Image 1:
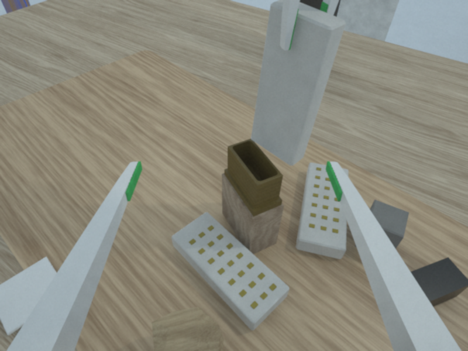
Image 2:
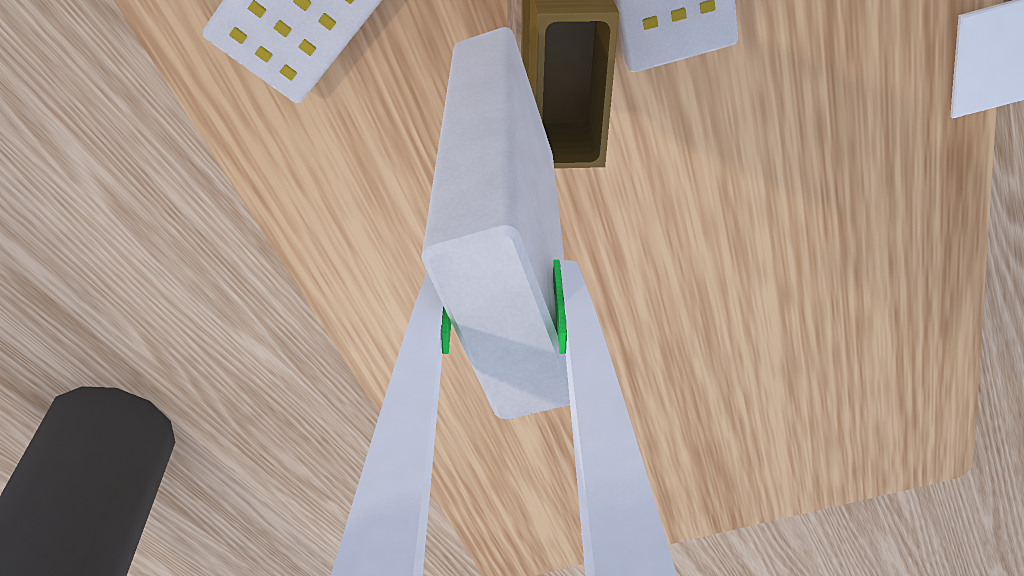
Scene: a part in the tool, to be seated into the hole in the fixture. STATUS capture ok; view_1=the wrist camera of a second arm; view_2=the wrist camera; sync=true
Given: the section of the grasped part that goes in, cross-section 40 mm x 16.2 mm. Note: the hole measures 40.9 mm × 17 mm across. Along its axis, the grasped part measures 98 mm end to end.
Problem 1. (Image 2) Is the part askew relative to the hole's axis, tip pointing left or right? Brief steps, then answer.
Tip at (505, 104)
50 mm back along its center line: (505, 195)
If it were straight, that would be at (515, 201)
The difference has a component of 8.7 px left
At about 4.58 px/mm, that's 8.7 / 4.58 = 1.9 mm
Its rear end leans asin(1.9 / 50) = 2° that way, so its tip points right
Answer: right
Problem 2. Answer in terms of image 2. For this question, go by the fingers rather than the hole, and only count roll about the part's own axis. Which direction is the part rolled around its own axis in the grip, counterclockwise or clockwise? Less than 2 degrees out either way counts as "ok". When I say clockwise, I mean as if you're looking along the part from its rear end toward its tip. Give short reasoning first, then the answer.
Across its tip, its midline runs from (481, 111) to (529, 96)
Square in the fingers, that would run from (479, 104) to (530, 104)
So it's rolled about 18° counterclockwise
Answer: counterclockwise
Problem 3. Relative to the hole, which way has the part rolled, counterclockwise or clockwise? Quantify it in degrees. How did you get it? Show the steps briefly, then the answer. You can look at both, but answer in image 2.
Across its tip, its midline runs from (481, 111) to (529, 96)
Matched to the hole, that would run from (479, 104) to (530, 104)
So it's rolled about 18° counterclockwise
Answer: counterclockwise, 18 degrees
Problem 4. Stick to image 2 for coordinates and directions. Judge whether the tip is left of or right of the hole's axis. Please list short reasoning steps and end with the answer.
Tip at (505, 104), hole at (574, 96)
Gap along the axis ≈ 3.5 mm
Pushed straight in, it lands at (504, 98)
Its miss has a component of 68.7 px left
Scale that way ≈ 3.68 px/mm
Offset = 68.7 / 3.68 = 18.7 mm
Answer: left
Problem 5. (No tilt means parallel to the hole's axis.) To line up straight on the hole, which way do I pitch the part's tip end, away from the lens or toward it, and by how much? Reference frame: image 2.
Toward the lens, 2°
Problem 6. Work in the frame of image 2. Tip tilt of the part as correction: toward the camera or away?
As correction, the tip should be tilted 2° toward the camera.
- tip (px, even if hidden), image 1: (276, 148)
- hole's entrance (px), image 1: (254, 159)
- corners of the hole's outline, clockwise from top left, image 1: (231, 146), (250, 140), (279, 174), (258, 182)
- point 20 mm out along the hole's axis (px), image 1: (256, 138)
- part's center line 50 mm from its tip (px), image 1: (289, 89)
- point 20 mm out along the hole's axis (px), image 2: (583, 129)
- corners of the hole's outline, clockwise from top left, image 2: (545, 21), (611, 20), (599, 162), (540, 163)
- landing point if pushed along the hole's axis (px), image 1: (275, 151)
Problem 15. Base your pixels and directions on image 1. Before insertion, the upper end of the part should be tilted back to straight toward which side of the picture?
Left
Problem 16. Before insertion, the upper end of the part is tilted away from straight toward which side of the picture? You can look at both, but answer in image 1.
Right
